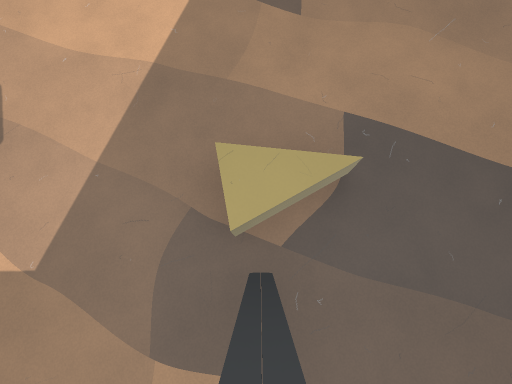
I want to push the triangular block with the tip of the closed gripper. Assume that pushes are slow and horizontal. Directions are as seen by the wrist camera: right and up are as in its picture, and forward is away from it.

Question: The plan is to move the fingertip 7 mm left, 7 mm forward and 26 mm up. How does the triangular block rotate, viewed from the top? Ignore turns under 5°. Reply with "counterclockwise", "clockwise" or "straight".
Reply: clockwise

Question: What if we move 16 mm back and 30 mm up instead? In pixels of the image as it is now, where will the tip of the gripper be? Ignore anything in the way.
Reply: (261, 201)

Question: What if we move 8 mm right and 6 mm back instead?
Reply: (284, 285)

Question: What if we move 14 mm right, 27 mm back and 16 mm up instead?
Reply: (312, 251)

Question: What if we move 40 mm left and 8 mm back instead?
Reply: (143, 286)
